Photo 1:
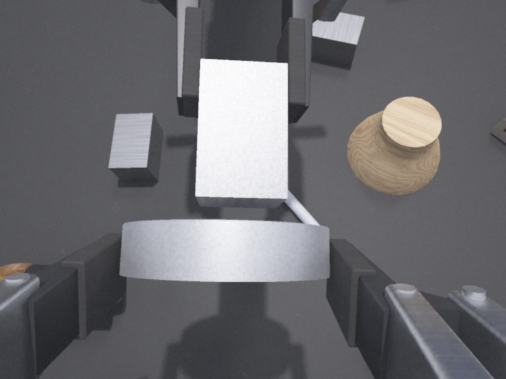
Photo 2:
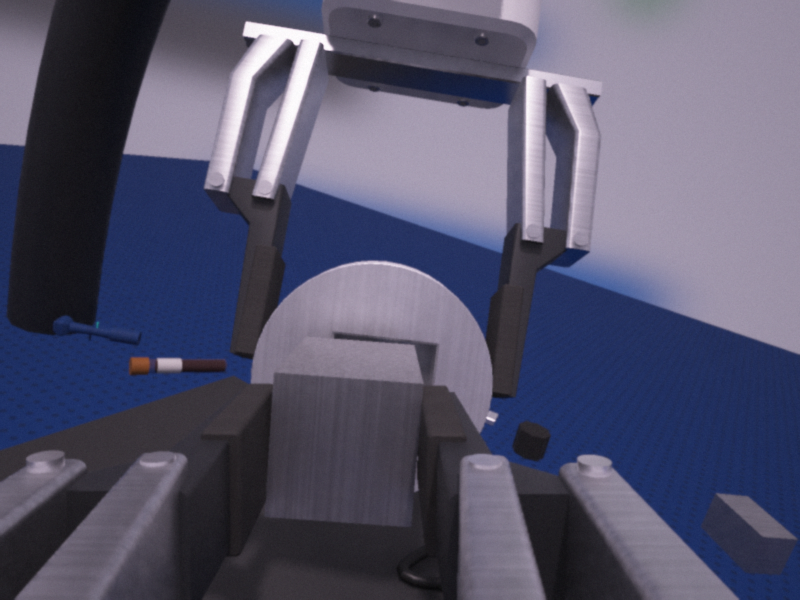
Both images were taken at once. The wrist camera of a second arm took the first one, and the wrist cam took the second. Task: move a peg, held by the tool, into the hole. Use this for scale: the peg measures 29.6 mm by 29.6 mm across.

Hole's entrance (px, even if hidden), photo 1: [221, 228]
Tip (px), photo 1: [239, 203]
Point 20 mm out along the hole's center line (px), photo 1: [222, 173]
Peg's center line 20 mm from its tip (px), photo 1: [240, 149]
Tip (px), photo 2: [356, 393]
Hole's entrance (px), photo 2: [379, 390]
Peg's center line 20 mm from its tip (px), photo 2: [351, 413]
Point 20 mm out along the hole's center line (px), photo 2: [378, 408]
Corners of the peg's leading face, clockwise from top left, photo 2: [306, 336], [414, 345], [405, 450], [298, 442]
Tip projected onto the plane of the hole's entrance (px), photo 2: [357, 386]
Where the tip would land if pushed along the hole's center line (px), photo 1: [239, 228]
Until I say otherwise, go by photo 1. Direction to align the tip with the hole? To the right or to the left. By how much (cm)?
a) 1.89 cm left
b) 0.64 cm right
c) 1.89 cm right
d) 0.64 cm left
d
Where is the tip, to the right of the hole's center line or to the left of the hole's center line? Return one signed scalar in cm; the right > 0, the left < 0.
0.64
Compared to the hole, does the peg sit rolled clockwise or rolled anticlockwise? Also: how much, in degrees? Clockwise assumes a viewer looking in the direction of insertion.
2° anticlockwise
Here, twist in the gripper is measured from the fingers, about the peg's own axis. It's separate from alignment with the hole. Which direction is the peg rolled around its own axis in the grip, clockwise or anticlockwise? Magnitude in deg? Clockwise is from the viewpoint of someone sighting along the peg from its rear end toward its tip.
4° clockwise
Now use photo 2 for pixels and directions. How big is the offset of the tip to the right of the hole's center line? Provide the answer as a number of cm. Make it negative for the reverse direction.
-0.63
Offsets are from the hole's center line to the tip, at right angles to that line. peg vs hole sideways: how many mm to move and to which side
6.3 mm, right
